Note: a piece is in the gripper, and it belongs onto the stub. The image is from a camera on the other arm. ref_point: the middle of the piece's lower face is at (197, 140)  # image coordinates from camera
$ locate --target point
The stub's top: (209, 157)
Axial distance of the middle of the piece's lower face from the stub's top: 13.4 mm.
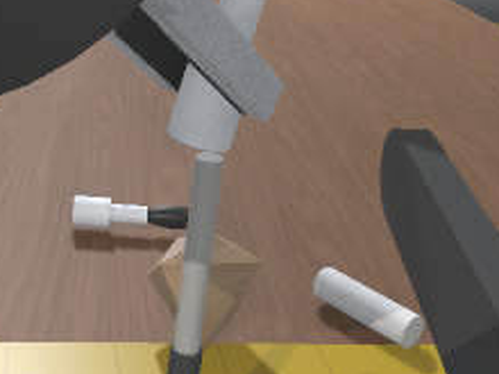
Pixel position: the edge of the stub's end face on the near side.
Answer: (208, 162)

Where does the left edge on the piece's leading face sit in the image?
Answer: (166, 130)

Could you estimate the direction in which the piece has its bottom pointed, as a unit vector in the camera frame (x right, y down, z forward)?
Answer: [-0.28, 0.92, 0.27]

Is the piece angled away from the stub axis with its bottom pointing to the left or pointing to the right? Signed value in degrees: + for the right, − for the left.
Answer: -11

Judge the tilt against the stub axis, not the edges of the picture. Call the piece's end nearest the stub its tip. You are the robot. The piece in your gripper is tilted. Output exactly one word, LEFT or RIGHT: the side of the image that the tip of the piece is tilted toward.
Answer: LEFT

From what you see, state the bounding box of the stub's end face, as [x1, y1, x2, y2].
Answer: [195, 152, 223, 162]

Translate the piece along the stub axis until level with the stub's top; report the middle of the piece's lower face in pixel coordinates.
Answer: (192, 191)

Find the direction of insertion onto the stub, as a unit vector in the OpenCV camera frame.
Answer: [-0.09, 0.94, 0.33]

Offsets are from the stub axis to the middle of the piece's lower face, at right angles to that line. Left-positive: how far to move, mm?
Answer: -3.4 mm

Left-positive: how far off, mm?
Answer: 3.4 mm

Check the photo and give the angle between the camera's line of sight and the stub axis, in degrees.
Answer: 70

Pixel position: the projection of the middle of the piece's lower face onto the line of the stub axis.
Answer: (215, 110)

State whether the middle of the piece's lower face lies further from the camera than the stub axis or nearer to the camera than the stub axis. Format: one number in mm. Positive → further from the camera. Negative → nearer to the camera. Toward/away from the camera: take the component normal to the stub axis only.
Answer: -25.5

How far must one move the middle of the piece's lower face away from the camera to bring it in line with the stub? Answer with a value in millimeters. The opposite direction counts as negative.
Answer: +25.5
